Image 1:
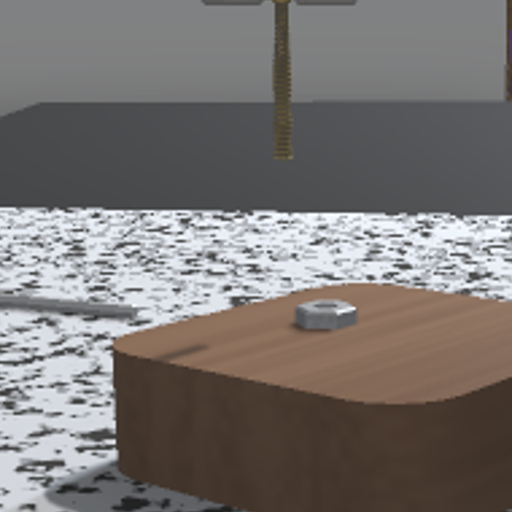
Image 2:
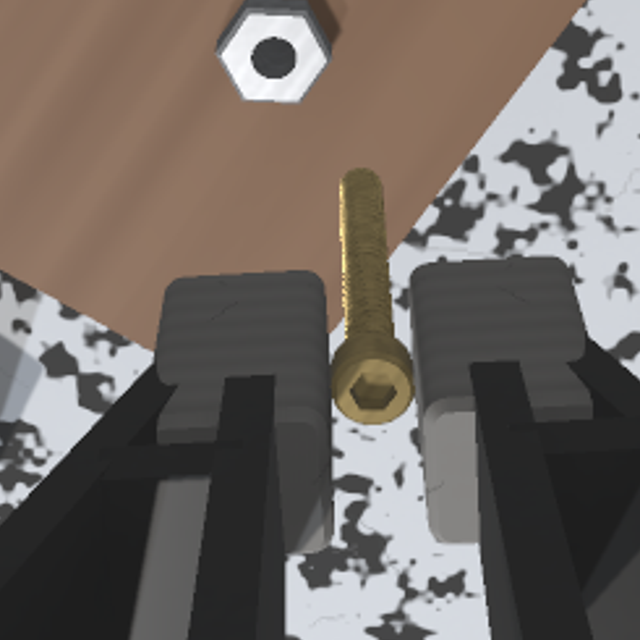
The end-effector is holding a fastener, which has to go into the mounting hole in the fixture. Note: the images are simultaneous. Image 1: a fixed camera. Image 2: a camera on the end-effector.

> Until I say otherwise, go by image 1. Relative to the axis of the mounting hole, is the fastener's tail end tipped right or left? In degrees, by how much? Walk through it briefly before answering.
Tip at (282, 158)
20 mm back along its center line: (281, 24)
If it were straight, that would be at (280, 23)
The difference has a component of 1.1 px right
At about 6.75 px/mm, that's 1.1 / 6.75 = 0.2 mm
Its tail end leans asin(0.2 / 20) = 1° that way, so its tip points left
Answer: Right, 1°
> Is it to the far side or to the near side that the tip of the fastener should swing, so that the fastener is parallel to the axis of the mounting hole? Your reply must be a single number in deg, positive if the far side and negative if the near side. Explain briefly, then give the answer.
If it were straight, the fastener would be seen about 83° from end-on
It's seen about 81° from end-on
Its tail end leans 83 - 81 = 2° to the near side, so its tip points to the far side
Answer: -2
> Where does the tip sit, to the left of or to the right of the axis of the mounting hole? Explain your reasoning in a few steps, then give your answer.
Tip at (282, 158), mounting hole at (325, 305)
Gap along the axis ≈ 22.8 mm
Pushed straight in, it lands at (285, 305)
Its miss has a component of 40.2 px left
Scale that way ≈ 6.45 px/mm
Offset = 40.2 / 6.45 = 6.2 mm
Answer: Left
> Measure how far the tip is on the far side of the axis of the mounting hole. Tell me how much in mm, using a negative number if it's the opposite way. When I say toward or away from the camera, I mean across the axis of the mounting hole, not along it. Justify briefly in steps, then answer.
Image 1: tip at (282, 158), mounting hole at (325, 305)
Image 2: tip at (361, 185), mounting hole at (274, 58)
Let g be the gap along the axis, d the offset away from image 1's camera, and s the offset to the right in image 1
s ≈ -6.2 mm
In image 1 it looks 22.4 mm out along the axis: 0.98 g + 0.21 d = 22.4
In image 2 it looks 8.7 mm out along the axis: 0.4 g + 0.9 d + 0.14 s = 8.7
Solving: g = 22.7 mm, d = 0.5 mm
Answer: 0.5
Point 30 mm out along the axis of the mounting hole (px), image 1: (323, 110)
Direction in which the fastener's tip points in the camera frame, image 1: [0.00, 0.96, 0.28]
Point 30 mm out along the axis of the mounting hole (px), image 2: (270, 244)
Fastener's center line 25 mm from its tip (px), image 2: (372, 381)
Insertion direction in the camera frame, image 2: [-0.03, -0.36, 0.93]
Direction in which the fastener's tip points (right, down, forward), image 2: [-0.02, -0.31, 0.95]
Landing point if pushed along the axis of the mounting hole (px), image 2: (350, 53)
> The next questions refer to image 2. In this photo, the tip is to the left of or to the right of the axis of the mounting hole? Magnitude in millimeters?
Right, 6.2 mm
